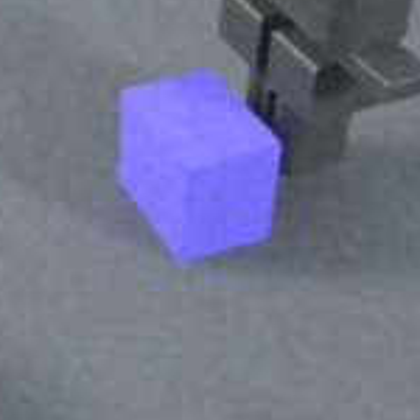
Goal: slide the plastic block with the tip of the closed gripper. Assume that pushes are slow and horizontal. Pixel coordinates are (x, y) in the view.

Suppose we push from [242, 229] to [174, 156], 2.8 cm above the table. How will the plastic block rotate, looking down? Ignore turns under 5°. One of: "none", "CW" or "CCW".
CW
